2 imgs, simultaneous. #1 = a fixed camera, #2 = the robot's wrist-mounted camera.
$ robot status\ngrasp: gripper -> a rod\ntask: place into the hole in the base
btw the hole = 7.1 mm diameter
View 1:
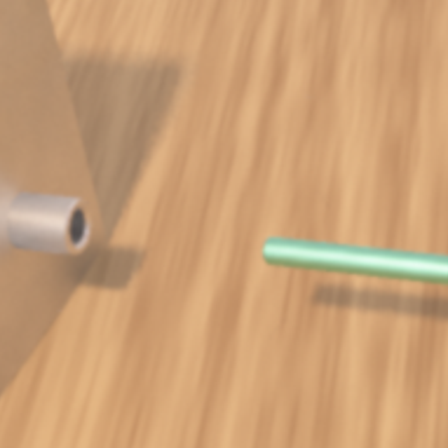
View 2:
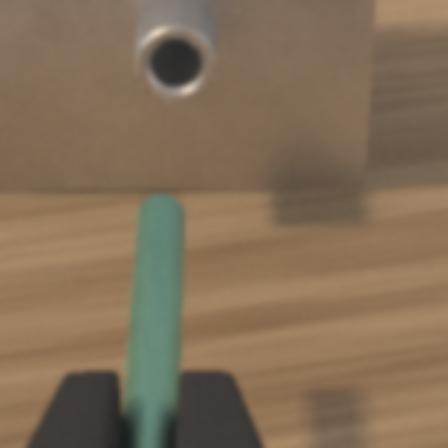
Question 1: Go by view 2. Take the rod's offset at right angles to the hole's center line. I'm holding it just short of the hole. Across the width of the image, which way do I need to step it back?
To the right.

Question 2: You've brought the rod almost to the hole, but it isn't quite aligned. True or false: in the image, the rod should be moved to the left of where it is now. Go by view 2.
False

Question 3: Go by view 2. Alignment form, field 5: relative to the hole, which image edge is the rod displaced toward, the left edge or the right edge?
Left edge
